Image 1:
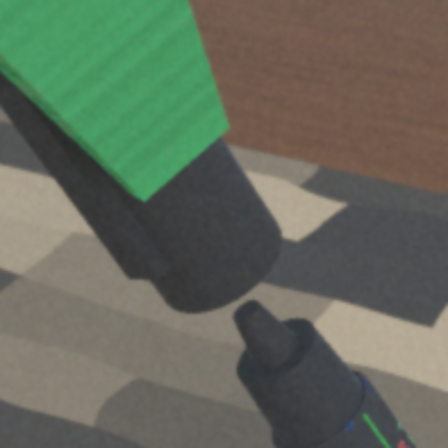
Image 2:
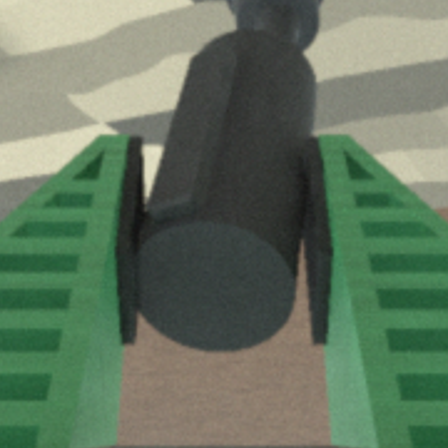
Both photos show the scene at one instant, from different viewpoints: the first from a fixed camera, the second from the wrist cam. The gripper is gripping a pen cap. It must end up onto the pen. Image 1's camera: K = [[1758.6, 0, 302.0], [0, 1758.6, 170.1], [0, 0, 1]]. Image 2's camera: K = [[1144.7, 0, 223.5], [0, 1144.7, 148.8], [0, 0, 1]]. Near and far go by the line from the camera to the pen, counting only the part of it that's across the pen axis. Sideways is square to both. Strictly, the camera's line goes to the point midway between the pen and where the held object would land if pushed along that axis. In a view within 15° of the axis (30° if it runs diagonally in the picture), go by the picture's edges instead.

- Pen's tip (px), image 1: (245, 310)
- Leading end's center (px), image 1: (222, 263)
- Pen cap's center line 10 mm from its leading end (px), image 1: (184, 209)
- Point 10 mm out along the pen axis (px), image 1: (206, 257)
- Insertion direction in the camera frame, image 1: [0.50, 0.73, 0.46]
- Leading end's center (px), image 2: (252, 86)
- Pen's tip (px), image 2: (280, 48)
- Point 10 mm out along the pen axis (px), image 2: (283, 83)
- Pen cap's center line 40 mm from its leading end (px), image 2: (215, 271)
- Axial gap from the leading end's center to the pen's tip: 10.0 mm
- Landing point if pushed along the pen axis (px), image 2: (251, 51)
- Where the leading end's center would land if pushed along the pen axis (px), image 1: (262, 317)
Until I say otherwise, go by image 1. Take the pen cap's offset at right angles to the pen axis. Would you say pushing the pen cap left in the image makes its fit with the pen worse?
No
